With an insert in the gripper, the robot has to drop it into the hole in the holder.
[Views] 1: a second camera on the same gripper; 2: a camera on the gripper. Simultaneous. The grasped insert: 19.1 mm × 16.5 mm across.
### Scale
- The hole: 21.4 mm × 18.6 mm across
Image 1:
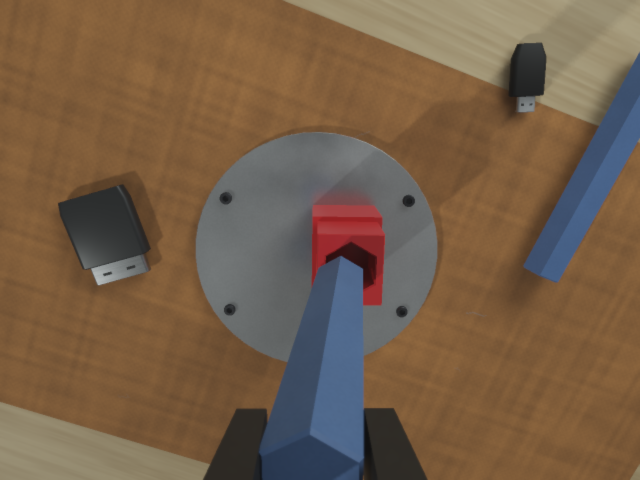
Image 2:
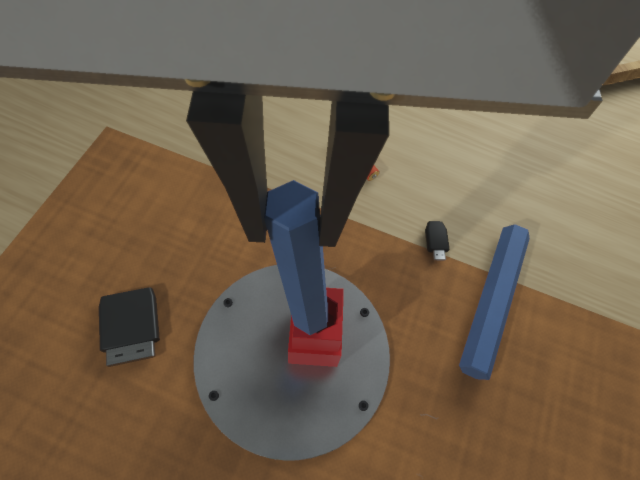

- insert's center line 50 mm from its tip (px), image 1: (332, 335)
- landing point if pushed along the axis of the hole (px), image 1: (340, 279)
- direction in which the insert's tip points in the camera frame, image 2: [0.04, 0.48, 0.88]

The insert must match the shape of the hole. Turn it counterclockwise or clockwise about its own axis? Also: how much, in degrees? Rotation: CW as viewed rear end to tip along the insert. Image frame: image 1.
clockwise, 1 degree
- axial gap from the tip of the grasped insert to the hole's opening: 1.0 mm

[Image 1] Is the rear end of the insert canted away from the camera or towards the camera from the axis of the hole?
towards

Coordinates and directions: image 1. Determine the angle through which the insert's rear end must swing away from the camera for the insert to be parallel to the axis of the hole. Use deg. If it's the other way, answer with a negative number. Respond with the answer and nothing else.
3
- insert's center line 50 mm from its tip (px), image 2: (304, 277)
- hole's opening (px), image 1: (350, 270)
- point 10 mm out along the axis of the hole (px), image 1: (352, 279)

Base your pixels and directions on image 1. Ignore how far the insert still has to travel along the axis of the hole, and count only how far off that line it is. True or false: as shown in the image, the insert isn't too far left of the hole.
False

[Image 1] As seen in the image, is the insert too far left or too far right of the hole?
Too far left

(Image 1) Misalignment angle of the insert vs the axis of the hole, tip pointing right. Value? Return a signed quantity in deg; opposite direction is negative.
5

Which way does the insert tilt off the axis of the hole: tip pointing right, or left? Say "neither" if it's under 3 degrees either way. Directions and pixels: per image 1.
right
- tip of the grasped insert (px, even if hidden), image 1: (340, 280)
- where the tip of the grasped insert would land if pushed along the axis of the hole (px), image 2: (311, 318)

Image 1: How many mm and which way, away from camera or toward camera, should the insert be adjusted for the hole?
2.6 mm toward the camera.

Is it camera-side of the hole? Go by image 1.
No.
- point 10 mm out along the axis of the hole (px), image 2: (319, 305)
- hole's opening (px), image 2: (318, 312)
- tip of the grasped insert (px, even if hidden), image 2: (311, 317)
